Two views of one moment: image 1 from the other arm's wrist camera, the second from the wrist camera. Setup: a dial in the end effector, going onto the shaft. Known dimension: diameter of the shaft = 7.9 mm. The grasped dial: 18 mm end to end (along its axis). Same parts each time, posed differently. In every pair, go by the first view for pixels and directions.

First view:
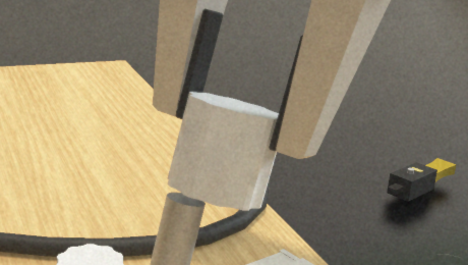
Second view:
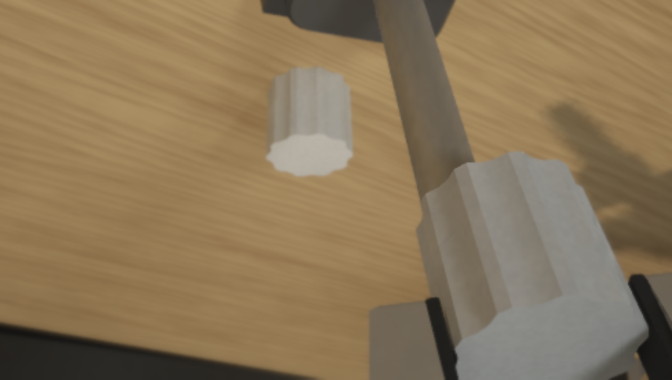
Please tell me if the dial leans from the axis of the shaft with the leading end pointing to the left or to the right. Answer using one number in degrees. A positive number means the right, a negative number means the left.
-1
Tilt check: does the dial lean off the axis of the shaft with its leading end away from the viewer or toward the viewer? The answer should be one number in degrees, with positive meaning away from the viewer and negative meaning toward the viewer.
-2
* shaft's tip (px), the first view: (186, 199)
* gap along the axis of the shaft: 2.4 mm

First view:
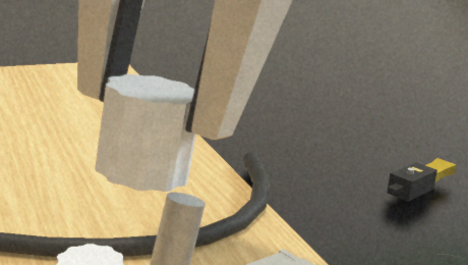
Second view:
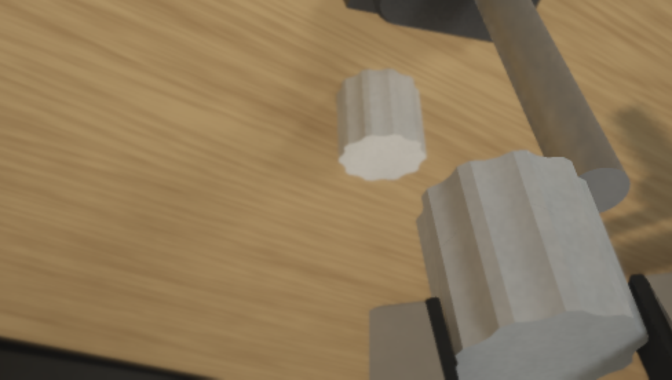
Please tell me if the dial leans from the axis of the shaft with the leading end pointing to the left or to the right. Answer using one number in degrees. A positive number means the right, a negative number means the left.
+4
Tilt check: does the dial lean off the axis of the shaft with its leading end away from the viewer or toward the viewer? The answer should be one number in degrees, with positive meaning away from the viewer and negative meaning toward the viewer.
+7
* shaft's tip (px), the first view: (186, 199)
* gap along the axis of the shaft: 1.5 mm

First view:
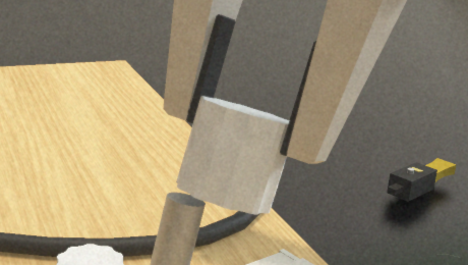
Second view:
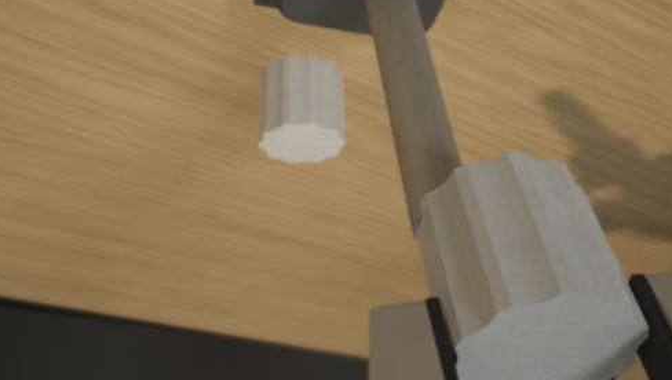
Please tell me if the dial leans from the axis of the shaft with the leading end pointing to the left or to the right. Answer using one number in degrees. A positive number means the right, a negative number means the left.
-2
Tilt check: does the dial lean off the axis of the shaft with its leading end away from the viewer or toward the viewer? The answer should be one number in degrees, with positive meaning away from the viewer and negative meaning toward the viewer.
-5
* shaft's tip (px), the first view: (186, 199)
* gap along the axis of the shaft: 1.9 mm

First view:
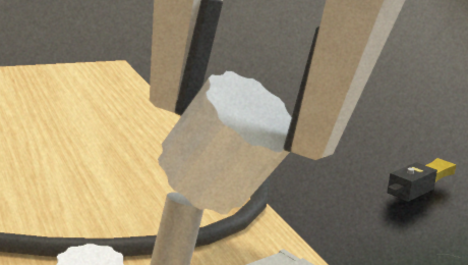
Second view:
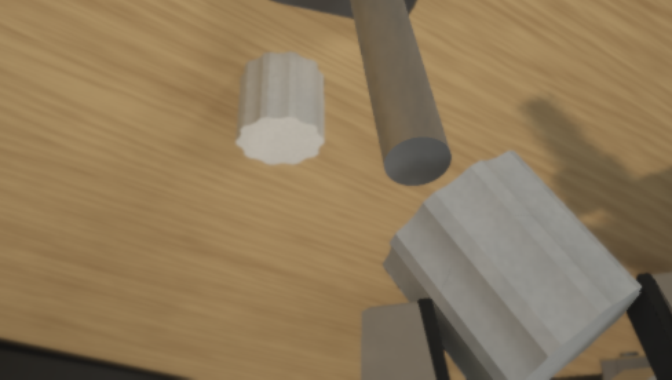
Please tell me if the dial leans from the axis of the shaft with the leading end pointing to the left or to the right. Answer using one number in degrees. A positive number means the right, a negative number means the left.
-19
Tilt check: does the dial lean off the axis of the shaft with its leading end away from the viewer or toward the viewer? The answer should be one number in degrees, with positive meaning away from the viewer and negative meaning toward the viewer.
+25
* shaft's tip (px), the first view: (186, 199)
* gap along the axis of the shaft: 6.6 mm
